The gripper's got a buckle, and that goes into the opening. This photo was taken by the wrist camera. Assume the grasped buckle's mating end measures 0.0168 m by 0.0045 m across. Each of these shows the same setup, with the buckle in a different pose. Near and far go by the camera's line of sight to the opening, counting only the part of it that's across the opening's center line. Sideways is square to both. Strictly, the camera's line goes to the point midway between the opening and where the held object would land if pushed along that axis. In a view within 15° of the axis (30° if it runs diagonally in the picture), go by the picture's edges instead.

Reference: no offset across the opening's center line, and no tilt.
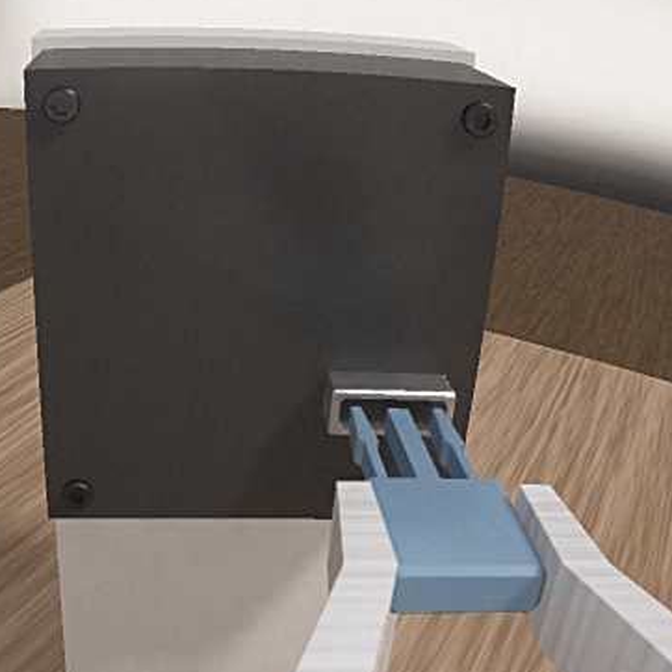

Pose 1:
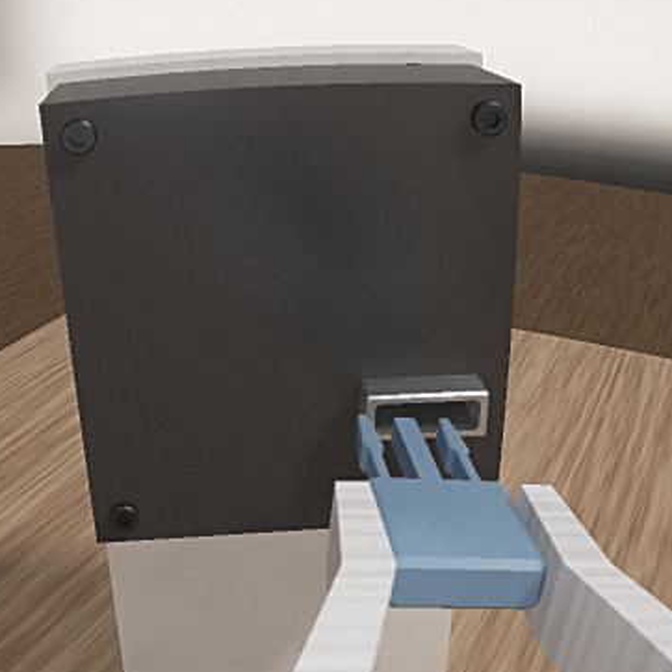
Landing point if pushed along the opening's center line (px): (399, 423)

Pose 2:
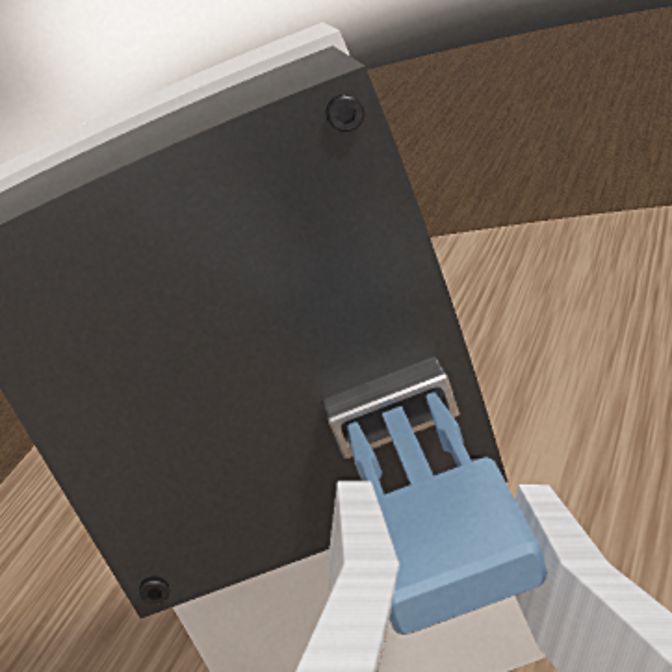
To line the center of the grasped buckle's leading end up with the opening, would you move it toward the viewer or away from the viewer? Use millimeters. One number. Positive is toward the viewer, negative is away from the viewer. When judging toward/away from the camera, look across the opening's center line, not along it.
-0.5
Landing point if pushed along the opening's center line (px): (393, 416)

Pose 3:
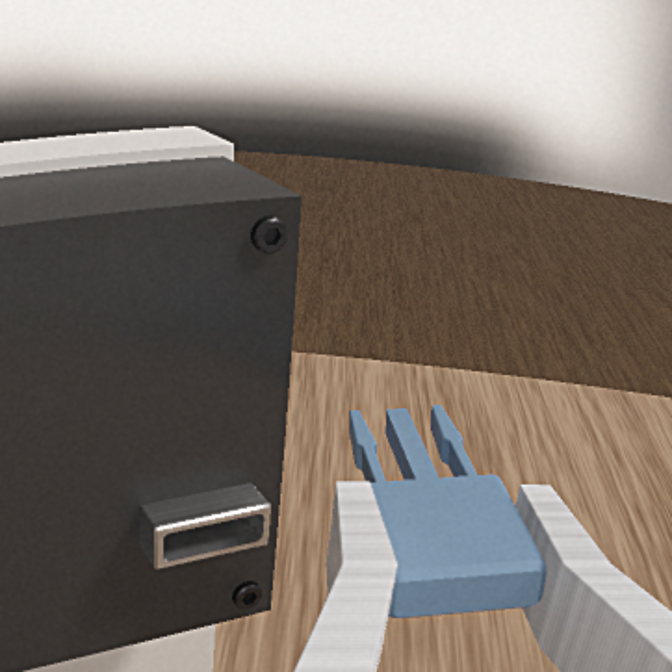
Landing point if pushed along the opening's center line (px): (379, 406)

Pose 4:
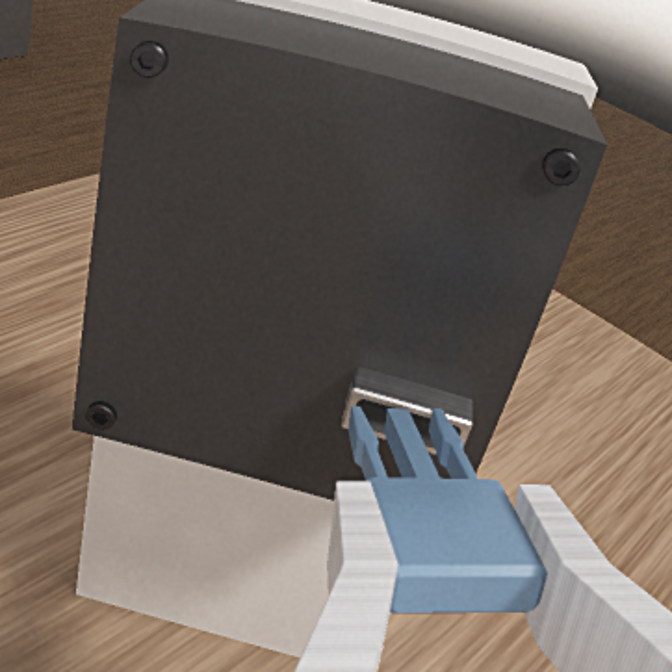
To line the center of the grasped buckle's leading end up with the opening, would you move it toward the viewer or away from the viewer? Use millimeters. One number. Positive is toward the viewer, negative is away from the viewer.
-2.6
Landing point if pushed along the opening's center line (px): (396, 411)

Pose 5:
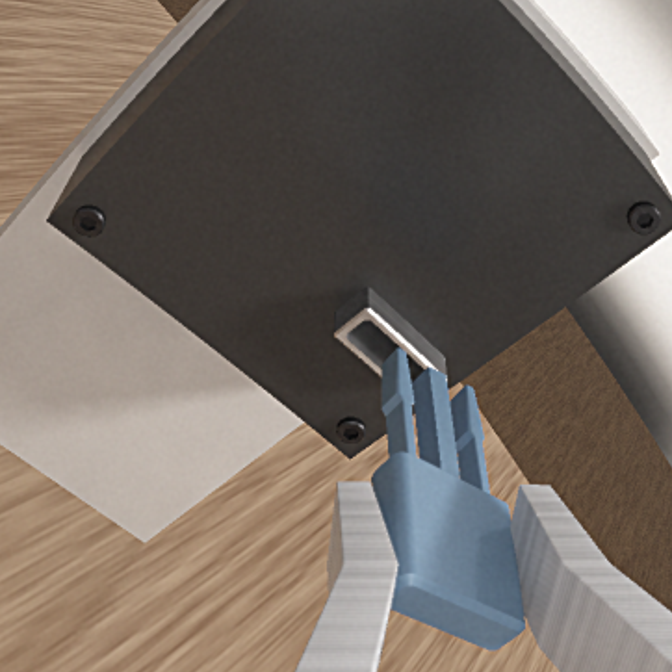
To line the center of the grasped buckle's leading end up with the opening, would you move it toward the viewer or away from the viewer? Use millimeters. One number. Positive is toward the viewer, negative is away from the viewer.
-5.1
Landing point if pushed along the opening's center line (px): (424, 332)

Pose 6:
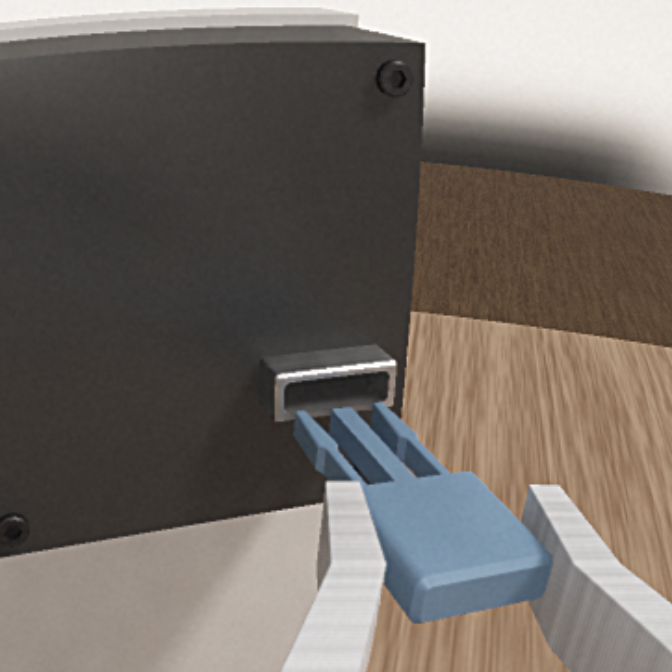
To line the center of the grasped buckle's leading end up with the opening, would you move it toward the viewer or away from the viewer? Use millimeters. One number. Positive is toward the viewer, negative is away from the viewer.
+3.6
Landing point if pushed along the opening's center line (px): (337, 418)

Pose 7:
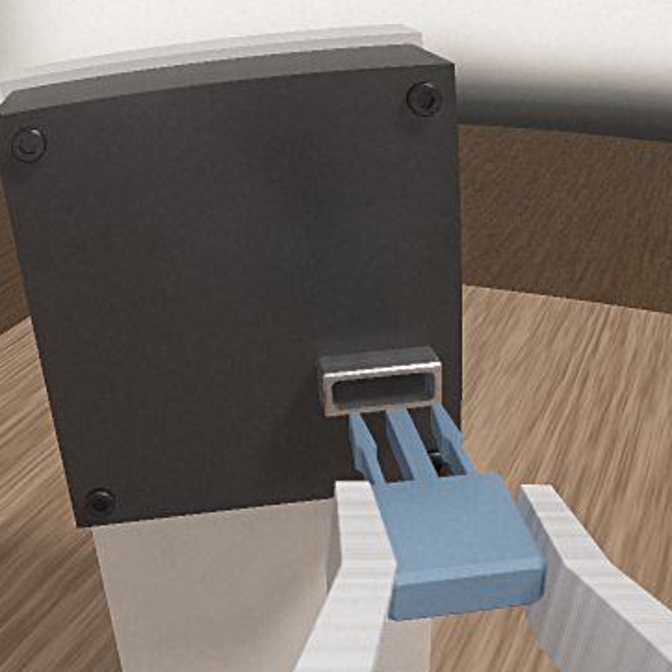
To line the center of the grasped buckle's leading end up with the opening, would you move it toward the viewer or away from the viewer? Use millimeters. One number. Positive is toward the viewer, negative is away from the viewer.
+0.1
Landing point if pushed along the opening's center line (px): (382, 391)
